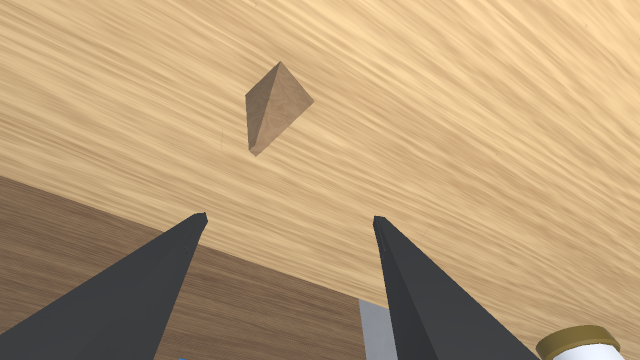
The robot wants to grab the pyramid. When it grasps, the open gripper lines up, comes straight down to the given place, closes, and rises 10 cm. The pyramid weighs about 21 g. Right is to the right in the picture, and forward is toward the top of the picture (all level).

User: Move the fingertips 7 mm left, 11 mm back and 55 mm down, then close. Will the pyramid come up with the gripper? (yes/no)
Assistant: no

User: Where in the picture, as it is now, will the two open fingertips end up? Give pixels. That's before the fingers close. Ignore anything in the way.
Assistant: (232, 169) and (343, 171)

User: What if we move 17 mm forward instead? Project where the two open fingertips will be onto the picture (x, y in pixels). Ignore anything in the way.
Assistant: (195, 181) and (378, 184)

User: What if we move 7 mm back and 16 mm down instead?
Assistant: (223, 205) and (365, 207)

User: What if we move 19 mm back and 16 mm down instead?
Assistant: (228, 224) and (363, 226)

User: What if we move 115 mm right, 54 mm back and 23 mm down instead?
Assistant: (441, 261) and (552, 263)
